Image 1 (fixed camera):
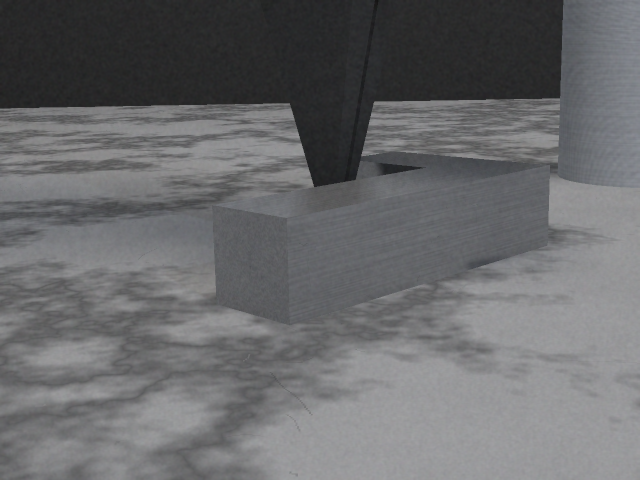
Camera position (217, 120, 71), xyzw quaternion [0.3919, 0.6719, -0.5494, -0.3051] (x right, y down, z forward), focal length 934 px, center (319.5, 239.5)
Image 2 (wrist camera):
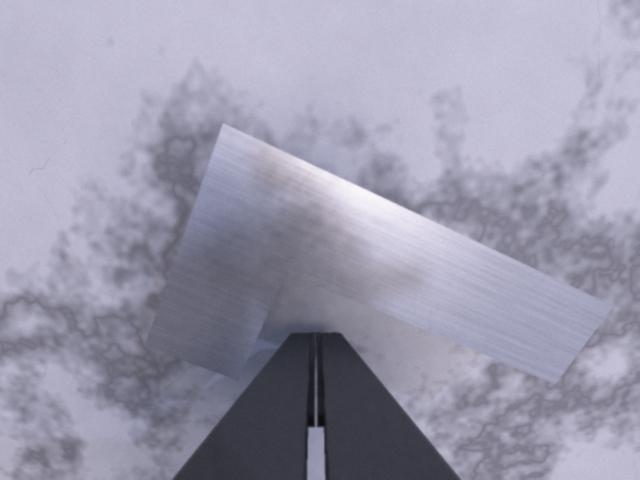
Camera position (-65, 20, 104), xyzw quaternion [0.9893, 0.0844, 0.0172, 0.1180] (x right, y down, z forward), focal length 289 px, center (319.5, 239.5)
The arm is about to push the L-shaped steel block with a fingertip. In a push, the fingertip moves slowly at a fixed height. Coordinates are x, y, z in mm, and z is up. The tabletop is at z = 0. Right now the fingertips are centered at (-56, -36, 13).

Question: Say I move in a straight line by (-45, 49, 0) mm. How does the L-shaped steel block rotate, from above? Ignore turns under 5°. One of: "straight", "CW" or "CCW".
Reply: CW
